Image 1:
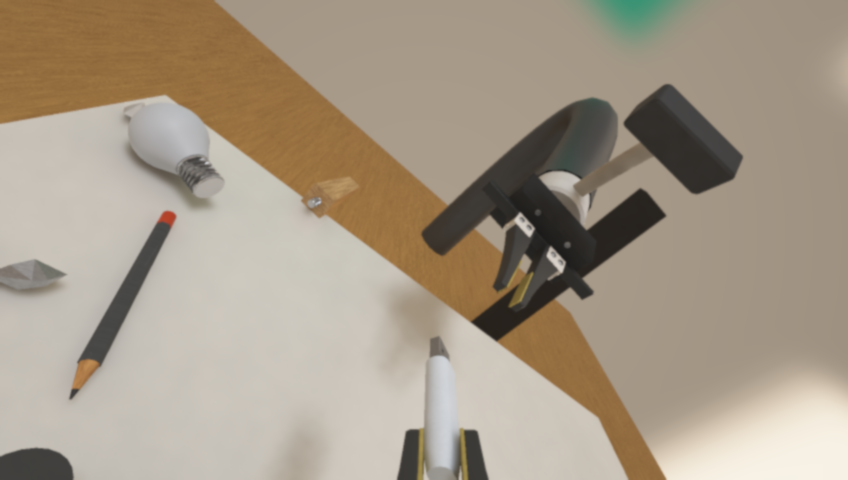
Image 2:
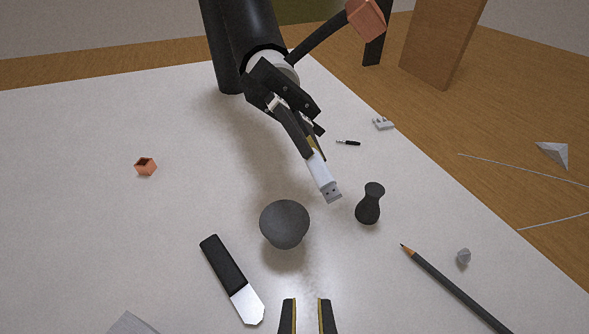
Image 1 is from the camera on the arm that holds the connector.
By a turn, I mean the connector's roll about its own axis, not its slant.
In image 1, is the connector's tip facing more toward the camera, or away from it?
away
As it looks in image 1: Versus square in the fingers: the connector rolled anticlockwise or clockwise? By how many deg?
21° anticlockwise
